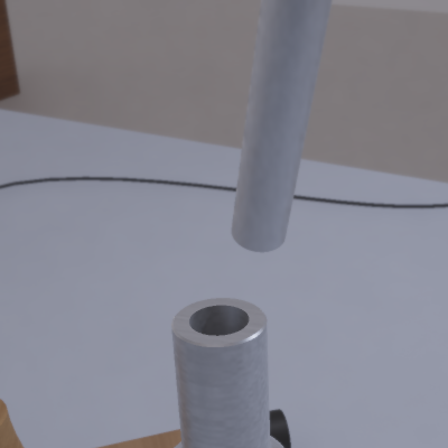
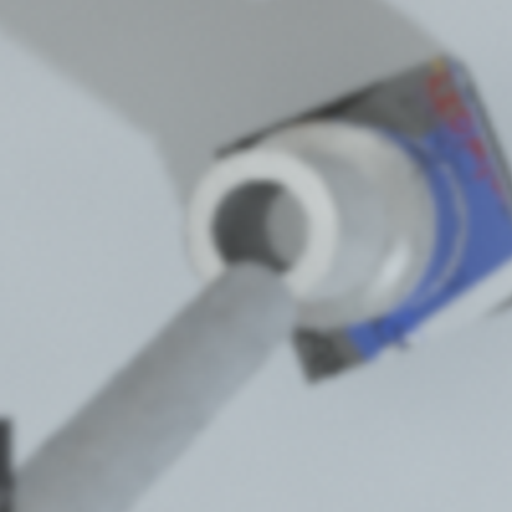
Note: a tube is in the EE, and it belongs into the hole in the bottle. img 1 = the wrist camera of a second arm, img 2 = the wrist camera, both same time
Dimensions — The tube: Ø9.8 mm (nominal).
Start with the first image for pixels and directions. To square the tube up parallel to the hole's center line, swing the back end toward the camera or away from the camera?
away

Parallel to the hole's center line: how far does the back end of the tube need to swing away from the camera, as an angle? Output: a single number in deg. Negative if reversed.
20

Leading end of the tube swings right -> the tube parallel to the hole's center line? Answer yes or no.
yes

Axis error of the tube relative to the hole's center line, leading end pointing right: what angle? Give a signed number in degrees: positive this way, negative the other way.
-7

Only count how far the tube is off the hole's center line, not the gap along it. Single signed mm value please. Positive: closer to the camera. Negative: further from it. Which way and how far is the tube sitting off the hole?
3

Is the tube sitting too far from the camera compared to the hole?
No

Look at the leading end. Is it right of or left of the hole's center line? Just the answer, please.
right
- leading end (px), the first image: (258, 232)
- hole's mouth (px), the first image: (219, 320)
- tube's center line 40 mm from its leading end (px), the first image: (291, 33)
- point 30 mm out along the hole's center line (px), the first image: (210, 171)
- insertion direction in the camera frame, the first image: [0.02, 0.88, 0.47]
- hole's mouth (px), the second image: (260, 229)
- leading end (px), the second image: (252, 306)
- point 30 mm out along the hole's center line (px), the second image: (195, 234)
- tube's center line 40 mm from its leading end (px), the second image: (92, 470)
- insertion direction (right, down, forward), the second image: [0.34, -0.16, 0.93]
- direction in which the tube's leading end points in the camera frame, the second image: [0.46, -0.46, 0.76]
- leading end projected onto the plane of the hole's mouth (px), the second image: (290, 297)
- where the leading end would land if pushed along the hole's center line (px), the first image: (261, 325)

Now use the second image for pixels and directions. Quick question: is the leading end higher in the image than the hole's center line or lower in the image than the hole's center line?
lower

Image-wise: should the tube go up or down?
Up

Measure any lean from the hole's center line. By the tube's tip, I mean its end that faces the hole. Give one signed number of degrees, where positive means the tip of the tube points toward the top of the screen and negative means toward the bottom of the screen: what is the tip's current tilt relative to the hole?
19

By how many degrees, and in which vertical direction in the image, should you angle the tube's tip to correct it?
19° down
